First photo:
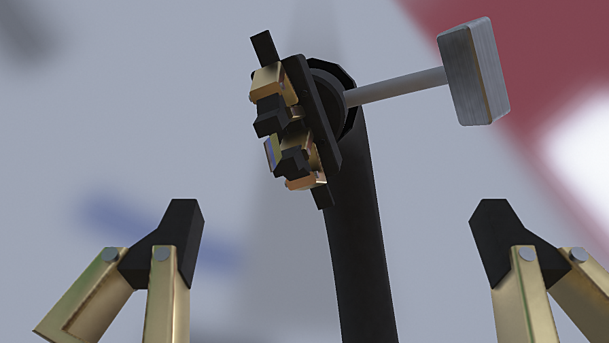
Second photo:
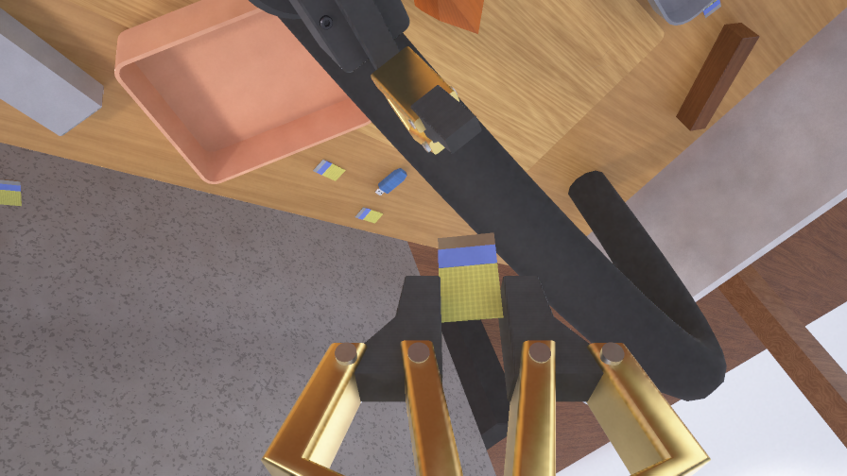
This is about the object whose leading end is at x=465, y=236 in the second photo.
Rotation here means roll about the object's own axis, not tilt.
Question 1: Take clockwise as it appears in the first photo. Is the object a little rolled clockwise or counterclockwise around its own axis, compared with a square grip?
Clockwise

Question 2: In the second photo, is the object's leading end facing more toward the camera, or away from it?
Away

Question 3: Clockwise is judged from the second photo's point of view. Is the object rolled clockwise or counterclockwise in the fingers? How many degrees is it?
Counterclockwise, 9 deg
